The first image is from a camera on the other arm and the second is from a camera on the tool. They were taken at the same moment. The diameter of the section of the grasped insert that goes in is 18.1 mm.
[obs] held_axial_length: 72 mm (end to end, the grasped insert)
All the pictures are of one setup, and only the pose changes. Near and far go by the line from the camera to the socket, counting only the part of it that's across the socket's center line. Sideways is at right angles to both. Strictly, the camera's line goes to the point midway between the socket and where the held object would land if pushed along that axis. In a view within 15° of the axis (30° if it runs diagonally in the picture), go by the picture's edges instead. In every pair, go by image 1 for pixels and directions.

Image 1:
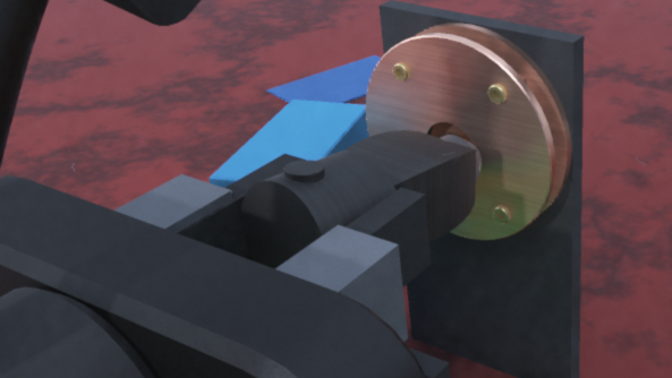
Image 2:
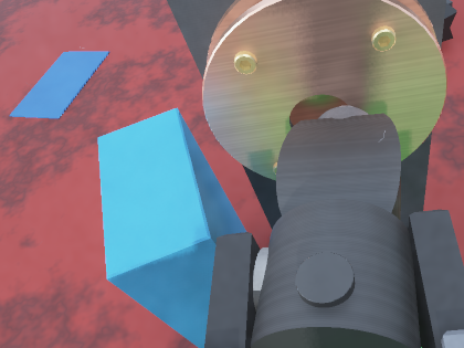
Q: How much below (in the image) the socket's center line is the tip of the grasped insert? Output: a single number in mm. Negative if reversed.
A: 5.3

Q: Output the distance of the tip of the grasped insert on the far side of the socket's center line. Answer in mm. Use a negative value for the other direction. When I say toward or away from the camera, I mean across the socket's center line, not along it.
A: -5.1
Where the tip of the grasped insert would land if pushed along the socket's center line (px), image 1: (470, 156)

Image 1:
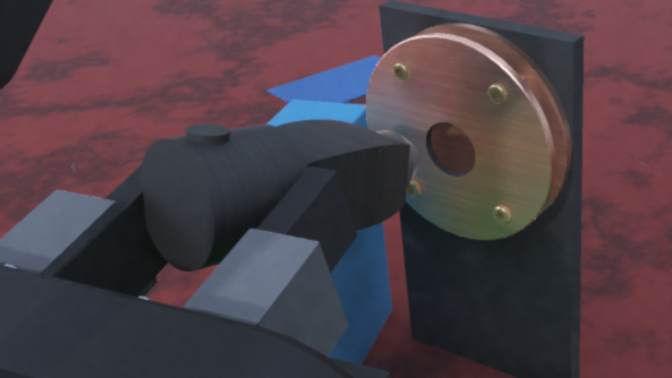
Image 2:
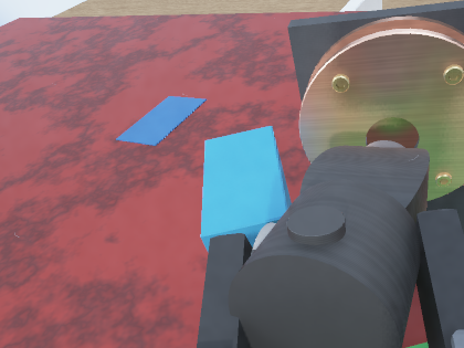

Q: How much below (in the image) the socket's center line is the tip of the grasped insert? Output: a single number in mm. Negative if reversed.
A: -5.3

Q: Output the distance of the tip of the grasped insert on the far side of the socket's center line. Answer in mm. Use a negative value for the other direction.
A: -3.9
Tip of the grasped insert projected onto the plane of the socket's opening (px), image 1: (447, 130)

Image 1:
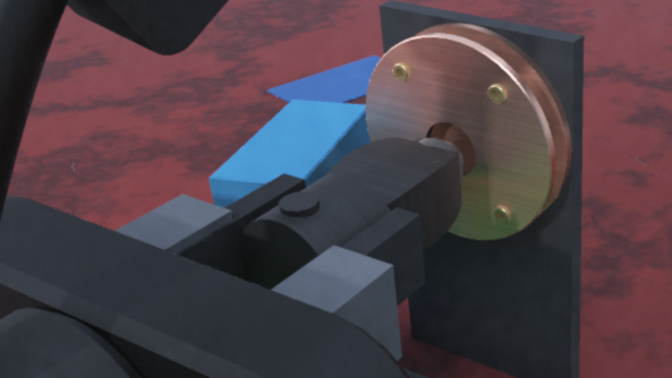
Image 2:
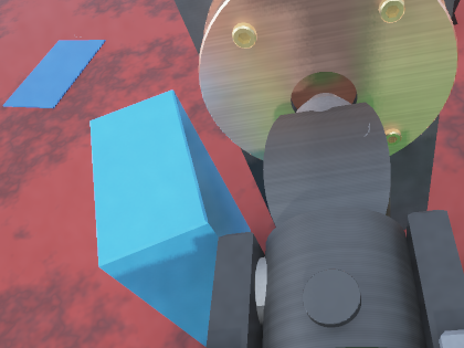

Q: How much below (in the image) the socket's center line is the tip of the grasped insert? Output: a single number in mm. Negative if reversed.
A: 1.6

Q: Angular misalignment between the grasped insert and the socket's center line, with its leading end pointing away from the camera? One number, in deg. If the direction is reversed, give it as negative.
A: 0

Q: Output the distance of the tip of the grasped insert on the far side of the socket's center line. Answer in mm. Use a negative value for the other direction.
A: 1.6
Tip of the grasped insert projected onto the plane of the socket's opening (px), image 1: (450, 156)

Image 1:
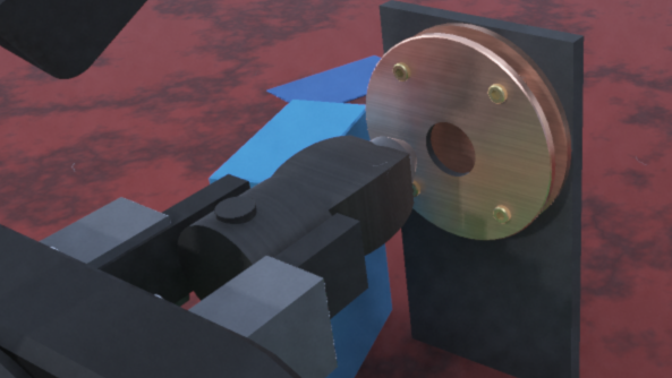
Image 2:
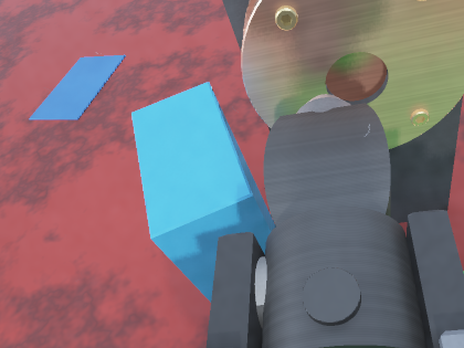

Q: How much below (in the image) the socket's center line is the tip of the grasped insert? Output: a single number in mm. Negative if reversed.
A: -6.8

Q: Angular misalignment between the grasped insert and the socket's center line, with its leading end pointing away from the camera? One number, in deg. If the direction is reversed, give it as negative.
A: -2

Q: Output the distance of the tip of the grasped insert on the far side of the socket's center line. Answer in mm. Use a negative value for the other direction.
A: 7.6
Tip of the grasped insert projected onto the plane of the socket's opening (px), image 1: (423, 141)
